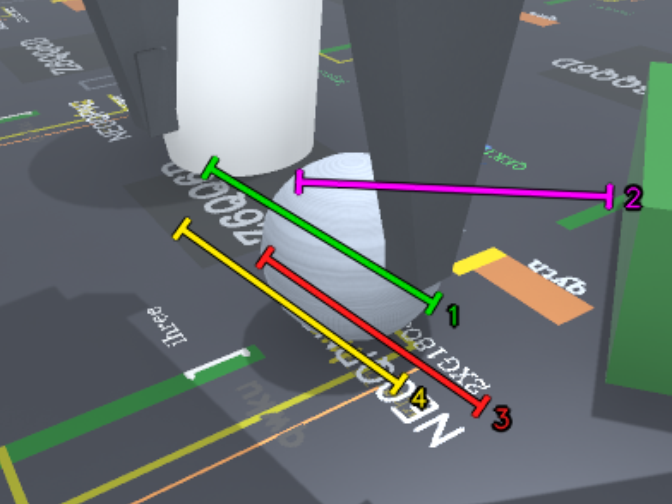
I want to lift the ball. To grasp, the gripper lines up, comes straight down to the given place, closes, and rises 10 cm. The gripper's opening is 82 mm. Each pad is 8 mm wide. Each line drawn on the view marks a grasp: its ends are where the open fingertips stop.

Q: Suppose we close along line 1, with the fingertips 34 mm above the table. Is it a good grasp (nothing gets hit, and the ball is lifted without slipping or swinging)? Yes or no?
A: No
